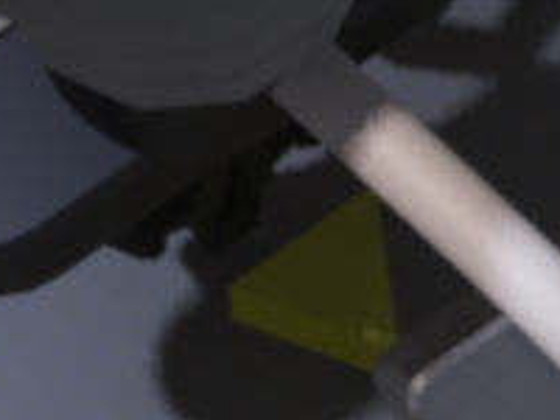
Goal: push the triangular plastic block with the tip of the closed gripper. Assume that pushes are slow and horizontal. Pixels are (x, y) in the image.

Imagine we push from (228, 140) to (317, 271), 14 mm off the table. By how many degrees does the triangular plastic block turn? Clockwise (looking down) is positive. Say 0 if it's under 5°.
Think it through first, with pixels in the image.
In the image, it goes mostly down.
The center of mass is at (332, 290).
The push's line passes through the center of mass.
Pushing down, through the center of mass, slides it with almost no turn.
Answer: 0
